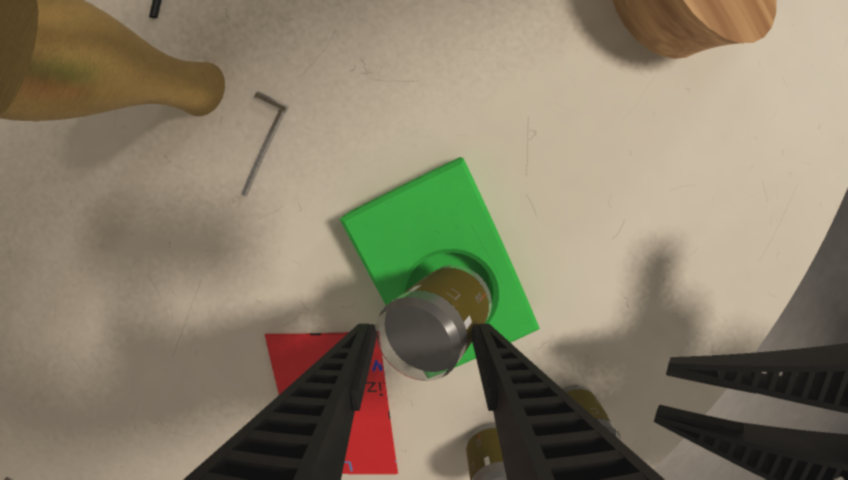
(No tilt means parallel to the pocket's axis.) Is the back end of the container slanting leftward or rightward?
It slants leftward.

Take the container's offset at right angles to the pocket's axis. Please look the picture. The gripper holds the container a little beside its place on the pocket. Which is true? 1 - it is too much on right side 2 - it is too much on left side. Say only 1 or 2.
1

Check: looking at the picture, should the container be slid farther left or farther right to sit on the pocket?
Farther left

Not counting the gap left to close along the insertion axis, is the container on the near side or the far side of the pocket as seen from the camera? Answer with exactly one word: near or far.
near

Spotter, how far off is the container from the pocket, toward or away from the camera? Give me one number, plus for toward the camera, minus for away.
+2.9 mm
